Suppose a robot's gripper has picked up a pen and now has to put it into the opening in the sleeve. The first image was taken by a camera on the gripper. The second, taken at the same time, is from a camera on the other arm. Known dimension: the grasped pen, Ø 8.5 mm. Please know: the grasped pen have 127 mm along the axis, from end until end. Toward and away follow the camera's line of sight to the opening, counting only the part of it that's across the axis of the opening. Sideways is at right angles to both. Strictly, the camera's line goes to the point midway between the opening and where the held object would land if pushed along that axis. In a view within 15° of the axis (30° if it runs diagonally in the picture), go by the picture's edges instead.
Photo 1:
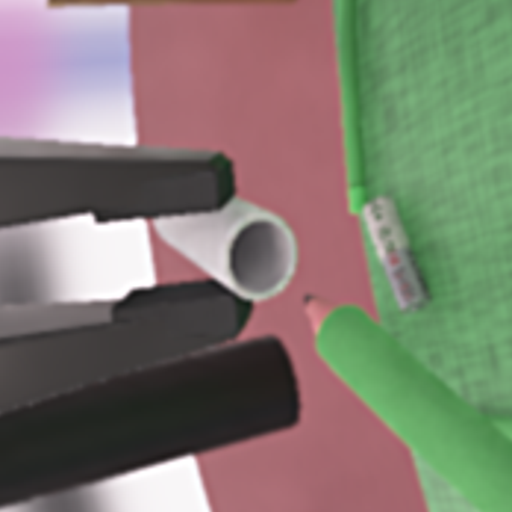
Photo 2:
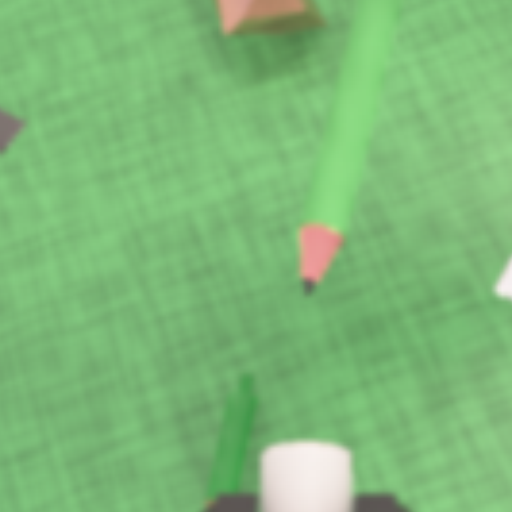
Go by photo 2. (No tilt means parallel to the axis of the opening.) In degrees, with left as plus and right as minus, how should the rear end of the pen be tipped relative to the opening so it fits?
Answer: +13°
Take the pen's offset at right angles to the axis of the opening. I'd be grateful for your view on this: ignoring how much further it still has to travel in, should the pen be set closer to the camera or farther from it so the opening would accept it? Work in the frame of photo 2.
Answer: farther
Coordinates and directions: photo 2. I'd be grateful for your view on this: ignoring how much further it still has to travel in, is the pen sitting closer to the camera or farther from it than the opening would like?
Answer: closer
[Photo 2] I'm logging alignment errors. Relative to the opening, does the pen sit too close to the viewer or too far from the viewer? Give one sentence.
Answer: It sits too close to the viewer.
